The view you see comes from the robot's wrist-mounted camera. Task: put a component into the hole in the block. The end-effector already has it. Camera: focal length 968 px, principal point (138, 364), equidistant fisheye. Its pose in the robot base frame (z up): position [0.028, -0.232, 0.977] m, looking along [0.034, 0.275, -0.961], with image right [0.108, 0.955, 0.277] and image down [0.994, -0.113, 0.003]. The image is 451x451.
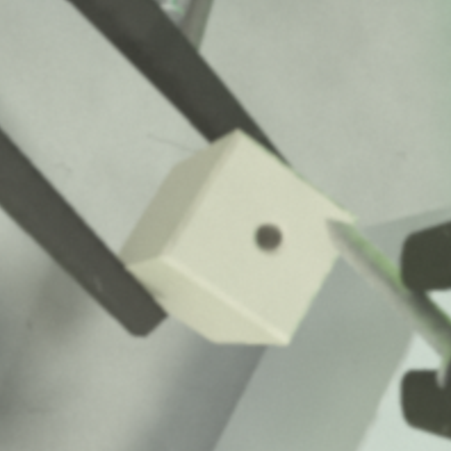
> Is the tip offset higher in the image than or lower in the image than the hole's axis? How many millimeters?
0.4 mm higher
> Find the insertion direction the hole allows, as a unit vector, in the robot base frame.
[-0.03, 0.03, -1.00]
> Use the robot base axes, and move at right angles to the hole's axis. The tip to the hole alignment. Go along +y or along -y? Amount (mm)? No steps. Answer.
2.8 mm -y
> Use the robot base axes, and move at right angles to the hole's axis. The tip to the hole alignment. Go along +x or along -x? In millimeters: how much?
0.9 mm +x
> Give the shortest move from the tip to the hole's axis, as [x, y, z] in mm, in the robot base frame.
[0.9, -2.8, -0.1]
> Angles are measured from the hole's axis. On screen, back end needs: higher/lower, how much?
Higher, 27°
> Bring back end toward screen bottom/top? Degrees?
Toward screen top, 27°
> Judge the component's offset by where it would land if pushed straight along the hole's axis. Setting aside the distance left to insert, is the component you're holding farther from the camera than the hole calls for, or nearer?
Farther
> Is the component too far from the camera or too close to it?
Too far from the camera, by 2.9 mm.
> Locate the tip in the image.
(326, 219)
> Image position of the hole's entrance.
(271, 236)
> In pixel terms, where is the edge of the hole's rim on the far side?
(284, 233)
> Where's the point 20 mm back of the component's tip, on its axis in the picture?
(401, 292)
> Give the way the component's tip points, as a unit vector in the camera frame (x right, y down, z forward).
[-0.23, -0.50, 0.83]
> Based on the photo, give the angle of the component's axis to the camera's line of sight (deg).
33
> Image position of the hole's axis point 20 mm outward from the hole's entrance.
(339, 220)
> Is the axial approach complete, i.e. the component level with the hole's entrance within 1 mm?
No
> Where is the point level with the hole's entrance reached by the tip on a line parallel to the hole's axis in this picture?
(290, 228)
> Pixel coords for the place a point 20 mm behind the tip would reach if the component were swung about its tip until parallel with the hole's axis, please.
(410, 199)
